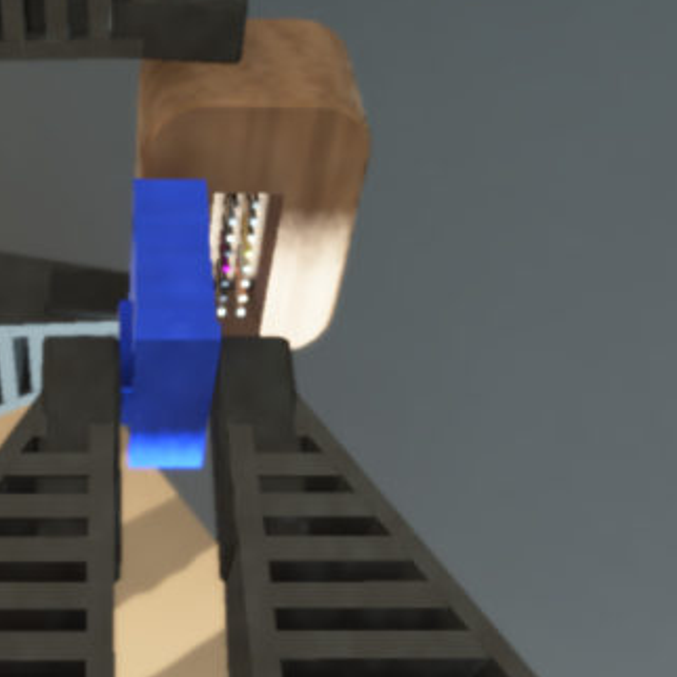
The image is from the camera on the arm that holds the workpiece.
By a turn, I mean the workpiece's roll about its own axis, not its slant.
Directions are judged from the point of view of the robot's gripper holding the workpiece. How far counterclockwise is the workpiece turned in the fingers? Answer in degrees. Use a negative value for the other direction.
0
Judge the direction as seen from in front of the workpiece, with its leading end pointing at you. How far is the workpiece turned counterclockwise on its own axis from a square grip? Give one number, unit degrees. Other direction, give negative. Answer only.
0
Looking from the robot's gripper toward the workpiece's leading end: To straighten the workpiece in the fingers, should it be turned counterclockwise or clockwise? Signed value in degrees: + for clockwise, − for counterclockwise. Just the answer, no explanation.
0
